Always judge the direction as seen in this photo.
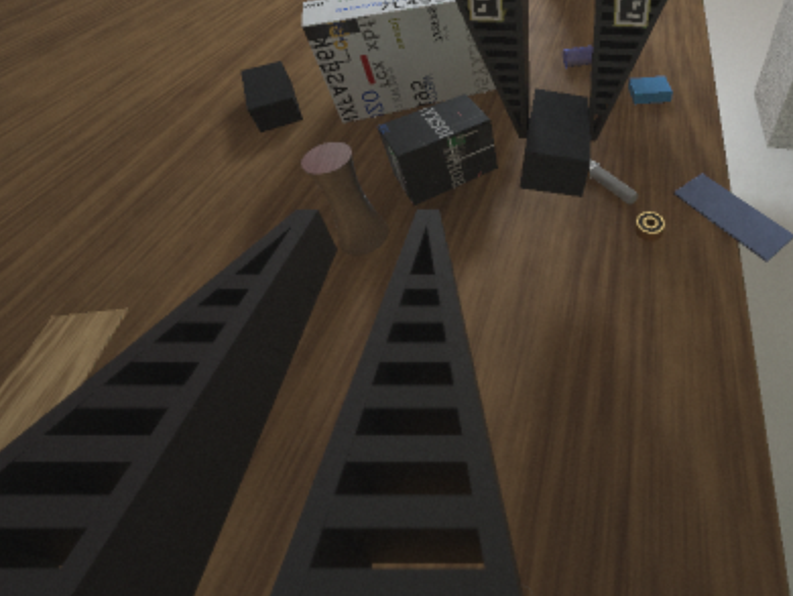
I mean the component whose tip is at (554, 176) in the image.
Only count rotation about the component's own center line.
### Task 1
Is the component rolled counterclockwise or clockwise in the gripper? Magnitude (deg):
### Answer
Clockwise, 8°
